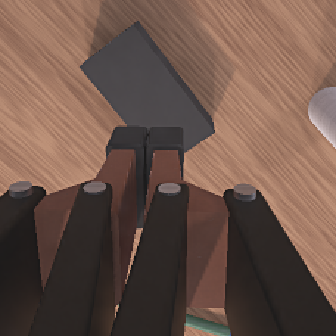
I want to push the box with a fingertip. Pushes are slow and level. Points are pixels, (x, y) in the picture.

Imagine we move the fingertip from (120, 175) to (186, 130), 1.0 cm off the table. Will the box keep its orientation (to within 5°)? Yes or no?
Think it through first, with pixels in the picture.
In the picture, it goes mostly right.
The center of mass is at (150, 94).
The push's line passes below the center of mass.
Pushing right, below the center of mass, turns it counterclockwise.
Answer: No
